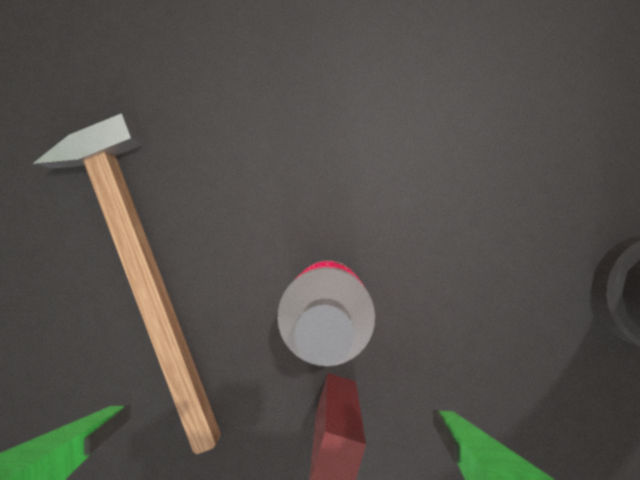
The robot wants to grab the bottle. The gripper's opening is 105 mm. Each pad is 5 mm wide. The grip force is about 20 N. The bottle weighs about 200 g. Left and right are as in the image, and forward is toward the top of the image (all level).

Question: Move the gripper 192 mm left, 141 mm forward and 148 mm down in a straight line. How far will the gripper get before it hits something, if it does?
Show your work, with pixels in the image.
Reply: Path of the gripper's tip: (279, 414) to (53, 134)
Height above the table: 188 mm to 40 mm
Nothing is in the way.
Answer: All the way
